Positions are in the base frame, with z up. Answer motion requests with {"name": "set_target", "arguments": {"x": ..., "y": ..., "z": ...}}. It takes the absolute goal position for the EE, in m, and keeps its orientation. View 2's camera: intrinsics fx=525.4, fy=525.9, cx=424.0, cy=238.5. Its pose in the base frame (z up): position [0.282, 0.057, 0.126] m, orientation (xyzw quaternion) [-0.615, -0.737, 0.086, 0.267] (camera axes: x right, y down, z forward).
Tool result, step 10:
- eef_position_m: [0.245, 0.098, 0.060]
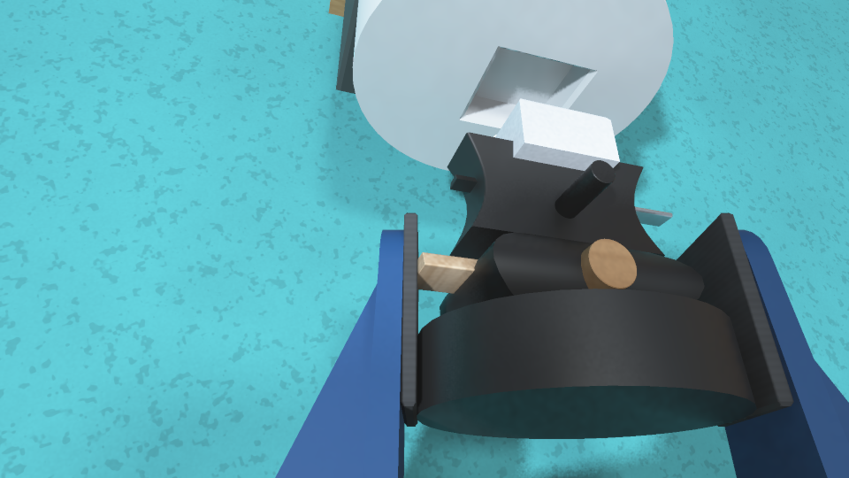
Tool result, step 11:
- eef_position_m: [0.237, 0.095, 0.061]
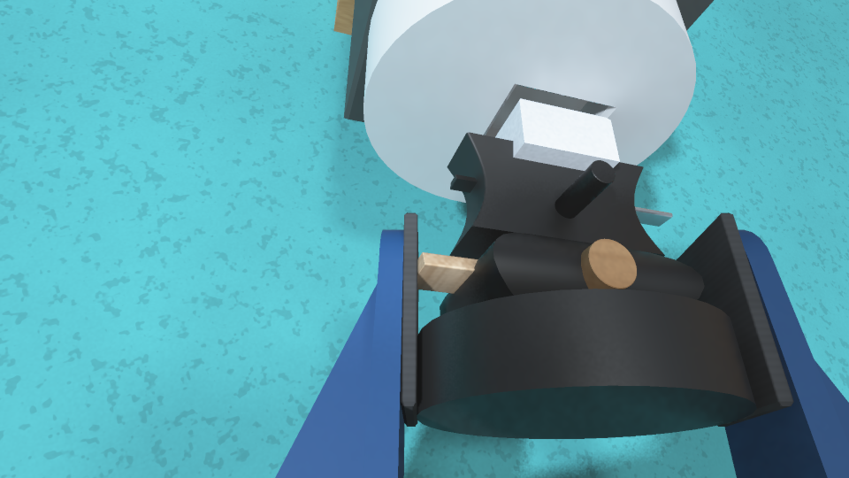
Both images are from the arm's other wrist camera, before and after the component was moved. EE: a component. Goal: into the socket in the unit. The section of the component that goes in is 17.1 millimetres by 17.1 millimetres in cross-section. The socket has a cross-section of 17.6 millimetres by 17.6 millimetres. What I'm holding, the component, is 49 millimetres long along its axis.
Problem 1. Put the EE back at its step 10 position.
{"name": "set_target", "arguments": {"x": 0.245, "y": 0.098, "z": 0.060}}
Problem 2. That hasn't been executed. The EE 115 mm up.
{"name": "set_target", "arguments": {"x": 0.237, "y": 0.095, "z": 0.176}}
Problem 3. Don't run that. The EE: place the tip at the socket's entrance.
{"name": "set_target", "arguments": {"x": 0.235, "y": 0.095, "z": 0.061}}
